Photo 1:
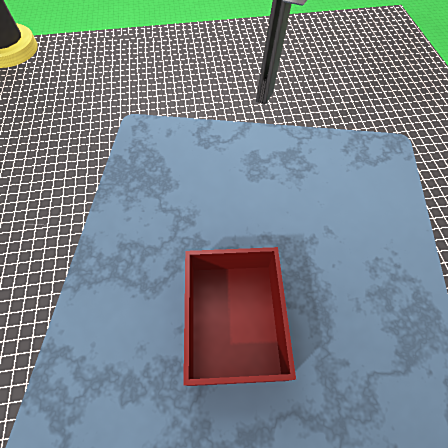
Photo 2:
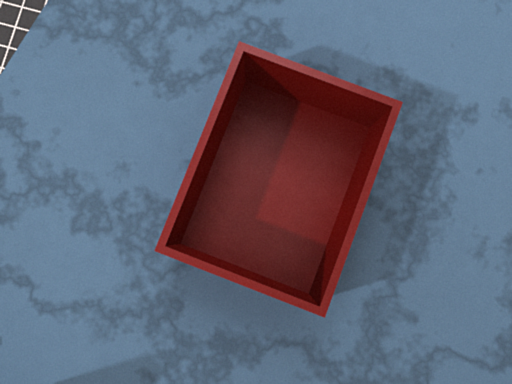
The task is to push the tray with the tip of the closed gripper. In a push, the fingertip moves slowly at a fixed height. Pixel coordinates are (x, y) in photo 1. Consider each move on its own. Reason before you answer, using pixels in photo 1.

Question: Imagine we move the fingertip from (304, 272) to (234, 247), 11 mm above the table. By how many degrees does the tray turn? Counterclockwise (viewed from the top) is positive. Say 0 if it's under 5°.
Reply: Center of mass: (234, 316)
Looking along the push, its line passes 69 mm right of the center of mass.
Pushing on the right turns it counterclockwise.
Answer: 30

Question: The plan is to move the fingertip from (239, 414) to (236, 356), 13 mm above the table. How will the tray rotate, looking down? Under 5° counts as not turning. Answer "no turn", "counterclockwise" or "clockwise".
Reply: Center of mass: (234, 316)
Looking along the push, its line passes 1 mm left of the center of mass.
That leaves almost no lever to turn it.
Answer: no turn

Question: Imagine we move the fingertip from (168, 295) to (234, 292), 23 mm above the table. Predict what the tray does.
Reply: Center of mass: (234, 316)
Looking along the push, its line passes 22 mm left of the center of mass.
Pushing on the left turns it clockwise.
Answer: It slides, and turns clockwise by about 35° (seen from above).
